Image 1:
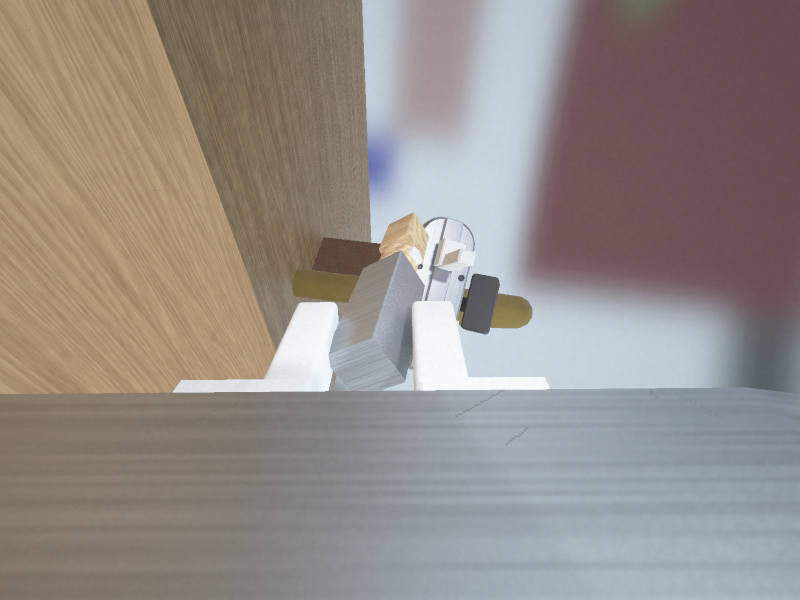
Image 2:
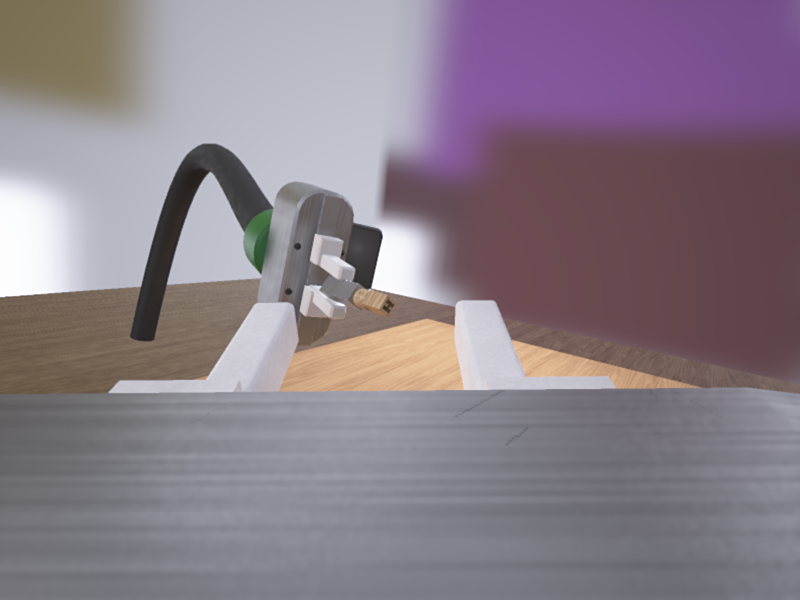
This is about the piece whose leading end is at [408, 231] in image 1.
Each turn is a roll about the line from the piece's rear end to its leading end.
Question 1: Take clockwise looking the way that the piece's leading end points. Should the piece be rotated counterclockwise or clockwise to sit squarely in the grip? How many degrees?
clockwise, 30.5°
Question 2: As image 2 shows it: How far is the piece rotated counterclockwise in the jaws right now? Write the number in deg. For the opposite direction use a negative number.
-30.5
